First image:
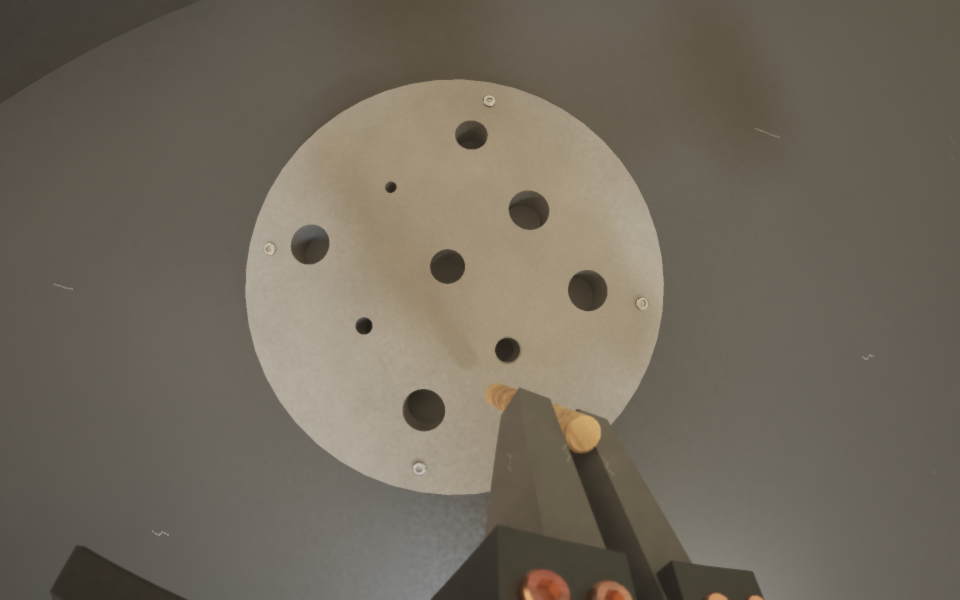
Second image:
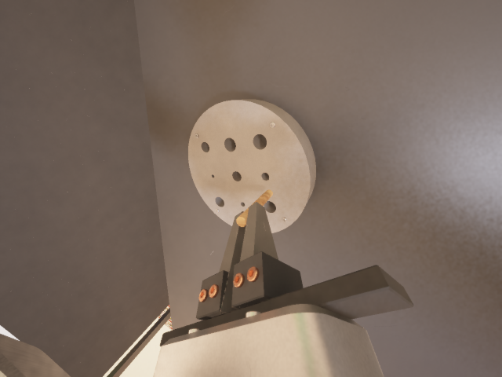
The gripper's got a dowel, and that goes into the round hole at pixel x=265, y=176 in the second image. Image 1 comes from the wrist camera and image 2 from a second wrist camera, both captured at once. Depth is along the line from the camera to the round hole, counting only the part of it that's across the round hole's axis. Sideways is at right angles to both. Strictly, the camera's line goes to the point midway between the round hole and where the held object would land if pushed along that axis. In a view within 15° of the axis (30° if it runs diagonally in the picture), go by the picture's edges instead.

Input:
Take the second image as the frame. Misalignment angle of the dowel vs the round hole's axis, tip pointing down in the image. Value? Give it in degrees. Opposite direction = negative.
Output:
1
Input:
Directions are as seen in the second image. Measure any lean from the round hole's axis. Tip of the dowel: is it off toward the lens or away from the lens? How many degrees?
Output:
Away from the lens, 11°
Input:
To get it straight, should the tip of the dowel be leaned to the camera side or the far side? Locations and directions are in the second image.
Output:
Lean it 11° to the camera side.
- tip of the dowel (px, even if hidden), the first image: (496, 394)
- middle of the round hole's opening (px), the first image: (507, 350)
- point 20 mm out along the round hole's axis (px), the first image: (516, 350)
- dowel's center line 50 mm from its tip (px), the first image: (567, 427)
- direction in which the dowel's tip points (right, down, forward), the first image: [-0.23, 0.06, 0.97]
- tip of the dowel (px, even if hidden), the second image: (269, 193)
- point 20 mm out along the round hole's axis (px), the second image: (255, 185)
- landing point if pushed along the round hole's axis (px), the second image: (274, 188)
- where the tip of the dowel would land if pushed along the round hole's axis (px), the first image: (493, 390)
